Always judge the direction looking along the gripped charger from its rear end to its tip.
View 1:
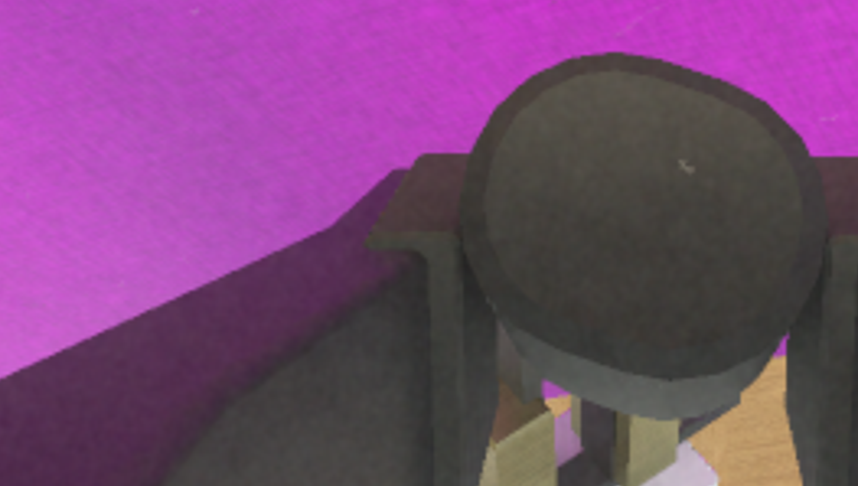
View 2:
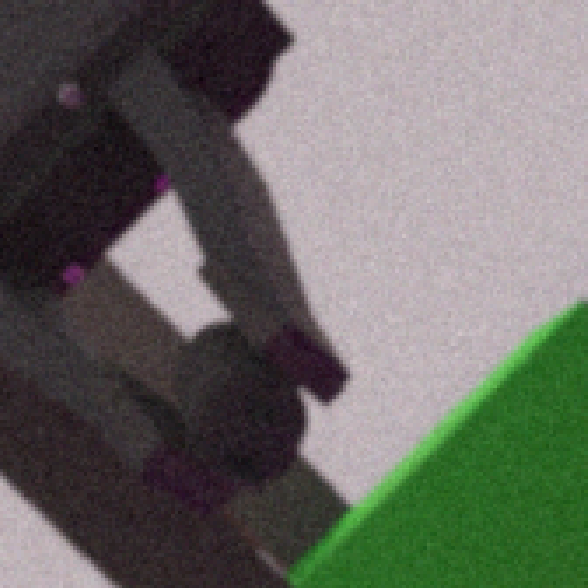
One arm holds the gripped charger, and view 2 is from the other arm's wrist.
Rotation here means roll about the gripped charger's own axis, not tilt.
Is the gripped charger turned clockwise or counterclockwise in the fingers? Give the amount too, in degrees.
clockwise, 19°
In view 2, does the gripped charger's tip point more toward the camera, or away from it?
toward
